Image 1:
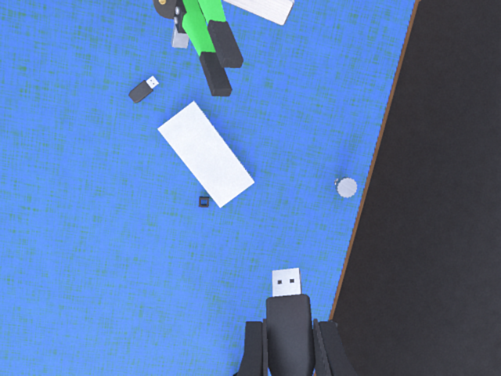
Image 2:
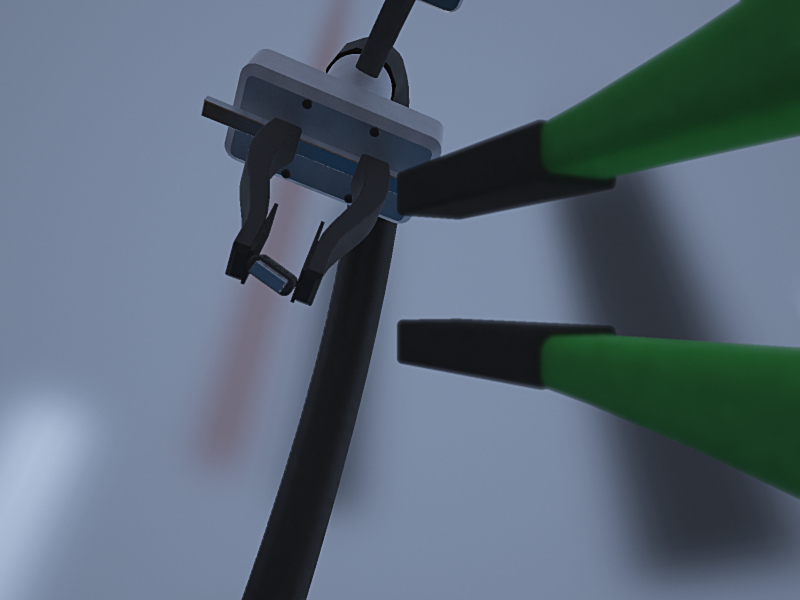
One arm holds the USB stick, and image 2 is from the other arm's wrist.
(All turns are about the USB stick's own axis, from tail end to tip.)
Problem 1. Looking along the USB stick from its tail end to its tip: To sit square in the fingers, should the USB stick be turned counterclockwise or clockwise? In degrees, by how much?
clockwise, 15°

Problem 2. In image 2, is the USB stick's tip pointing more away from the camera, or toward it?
toward

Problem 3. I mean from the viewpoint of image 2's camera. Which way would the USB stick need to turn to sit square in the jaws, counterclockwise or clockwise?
counterclockwise

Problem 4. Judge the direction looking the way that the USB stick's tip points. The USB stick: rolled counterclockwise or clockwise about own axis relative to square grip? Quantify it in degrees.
counterclockwise, 15°
